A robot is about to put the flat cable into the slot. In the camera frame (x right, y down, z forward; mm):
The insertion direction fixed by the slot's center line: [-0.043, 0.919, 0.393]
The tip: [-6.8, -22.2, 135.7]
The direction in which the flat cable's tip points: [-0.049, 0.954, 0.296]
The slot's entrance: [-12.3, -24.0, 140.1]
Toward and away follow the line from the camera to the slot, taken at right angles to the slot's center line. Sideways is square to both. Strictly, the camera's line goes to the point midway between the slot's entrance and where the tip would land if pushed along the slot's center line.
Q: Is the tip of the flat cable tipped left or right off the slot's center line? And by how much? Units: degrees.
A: left, 1°

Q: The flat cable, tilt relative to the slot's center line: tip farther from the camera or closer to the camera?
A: closer

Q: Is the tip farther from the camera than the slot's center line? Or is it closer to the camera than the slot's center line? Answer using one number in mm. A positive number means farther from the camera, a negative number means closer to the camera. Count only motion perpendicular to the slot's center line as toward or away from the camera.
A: -5

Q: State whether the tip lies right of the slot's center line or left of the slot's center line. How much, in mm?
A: right, 5 mm
